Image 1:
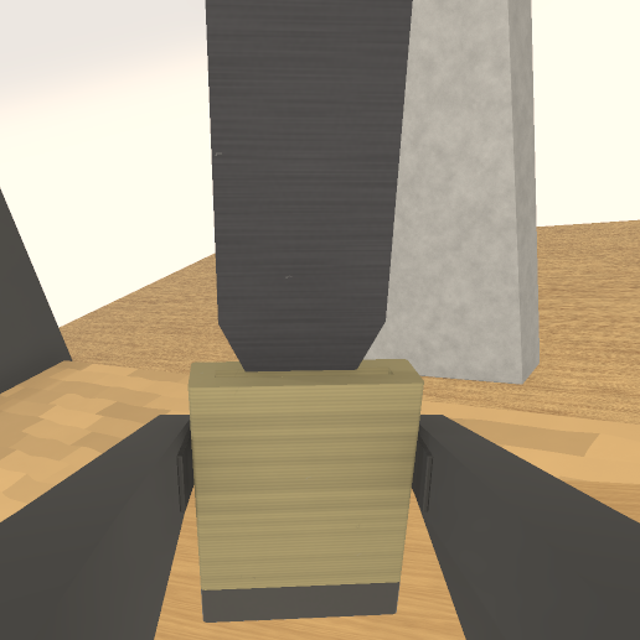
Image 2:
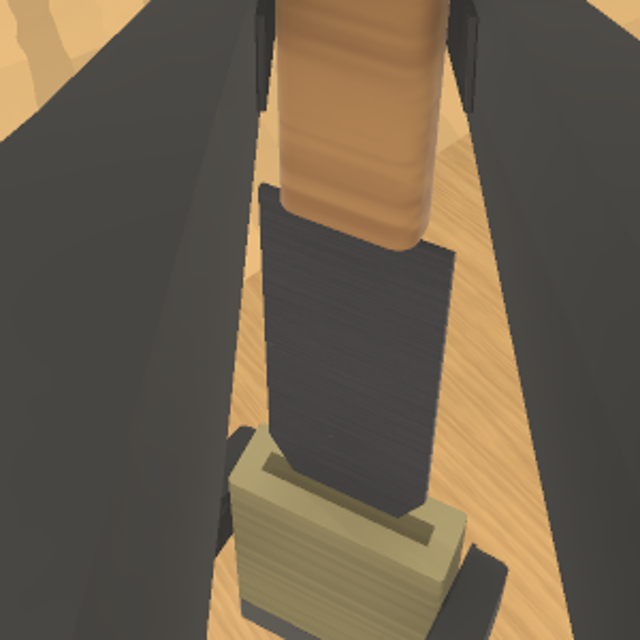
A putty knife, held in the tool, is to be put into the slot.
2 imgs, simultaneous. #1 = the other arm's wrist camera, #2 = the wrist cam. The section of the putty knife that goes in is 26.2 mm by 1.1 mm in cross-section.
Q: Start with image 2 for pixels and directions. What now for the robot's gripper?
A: It's lined up and straight, so push it straight in.
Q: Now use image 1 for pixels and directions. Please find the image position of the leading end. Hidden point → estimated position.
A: [301, 370]
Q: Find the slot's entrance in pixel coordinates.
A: [304, 372]
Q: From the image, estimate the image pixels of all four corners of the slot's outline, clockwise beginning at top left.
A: [215, 370], [388, 367], [393, 374], [214, 377]
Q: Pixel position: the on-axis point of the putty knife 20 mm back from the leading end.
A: [304, 241]
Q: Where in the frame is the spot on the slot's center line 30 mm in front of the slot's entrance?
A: [309, 169]
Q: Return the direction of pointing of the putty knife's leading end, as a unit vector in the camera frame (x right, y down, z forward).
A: [-0.01, 0.89, 0.46]
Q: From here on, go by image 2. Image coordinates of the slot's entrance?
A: [346, 497]
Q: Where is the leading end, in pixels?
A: [345, 492]
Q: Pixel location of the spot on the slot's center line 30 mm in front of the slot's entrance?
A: [350, 385]
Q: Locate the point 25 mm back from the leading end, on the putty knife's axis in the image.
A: [348, 400]
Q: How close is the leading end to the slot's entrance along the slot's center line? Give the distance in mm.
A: 0.2 mm
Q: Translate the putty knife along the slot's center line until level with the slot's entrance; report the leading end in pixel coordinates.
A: [345, 493]
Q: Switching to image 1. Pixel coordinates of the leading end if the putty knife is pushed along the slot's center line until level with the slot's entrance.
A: [301, 371]
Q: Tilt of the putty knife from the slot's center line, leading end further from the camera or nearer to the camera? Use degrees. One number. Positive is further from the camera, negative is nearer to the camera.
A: 0
